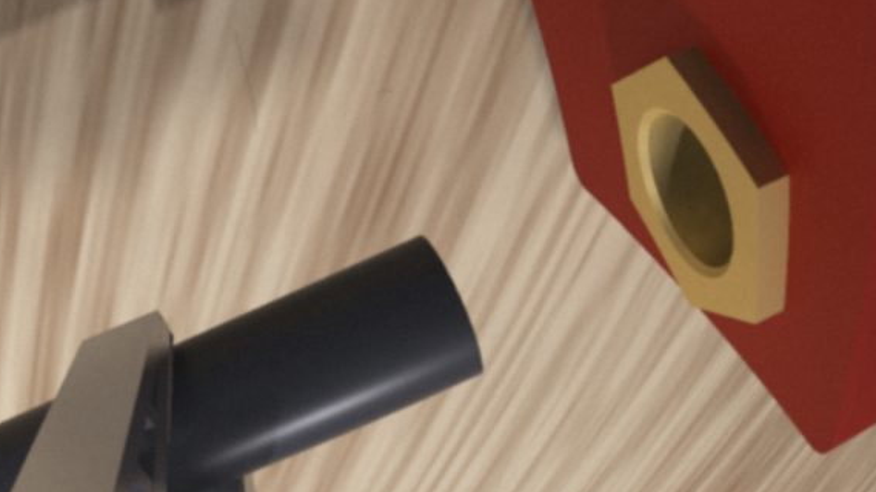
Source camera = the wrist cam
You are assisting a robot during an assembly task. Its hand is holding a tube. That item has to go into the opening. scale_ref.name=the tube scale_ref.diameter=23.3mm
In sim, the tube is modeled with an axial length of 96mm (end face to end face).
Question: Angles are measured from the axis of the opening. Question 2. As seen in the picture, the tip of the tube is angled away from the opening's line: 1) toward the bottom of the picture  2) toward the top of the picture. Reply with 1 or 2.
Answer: 2
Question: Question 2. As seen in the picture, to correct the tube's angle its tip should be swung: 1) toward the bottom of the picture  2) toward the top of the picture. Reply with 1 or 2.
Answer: 1
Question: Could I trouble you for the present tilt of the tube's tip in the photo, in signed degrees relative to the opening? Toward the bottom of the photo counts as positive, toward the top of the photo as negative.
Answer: -2°
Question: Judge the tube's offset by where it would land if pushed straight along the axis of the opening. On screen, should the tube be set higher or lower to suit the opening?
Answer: higher
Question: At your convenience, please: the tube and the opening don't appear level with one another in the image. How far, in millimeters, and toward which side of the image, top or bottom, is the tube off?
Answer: Toward the bottom, 2 mm
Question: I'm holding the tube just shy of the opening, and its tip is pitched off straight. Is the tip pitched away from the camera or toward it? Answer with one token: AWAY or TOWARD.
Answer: AWAY
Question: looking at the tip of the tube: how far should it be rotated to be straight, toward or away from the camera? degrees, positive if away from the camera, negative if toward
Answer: -4°
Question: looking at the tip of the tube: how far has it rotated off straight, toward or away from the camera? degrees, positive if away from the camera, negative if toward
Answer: +4°
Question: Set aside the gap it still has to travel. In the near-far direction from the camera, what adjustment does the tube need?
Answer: Move it nearer the camera.
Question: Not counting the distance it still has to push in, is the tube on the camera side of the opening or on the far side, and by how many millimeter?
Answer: On the far side, 11 mm.
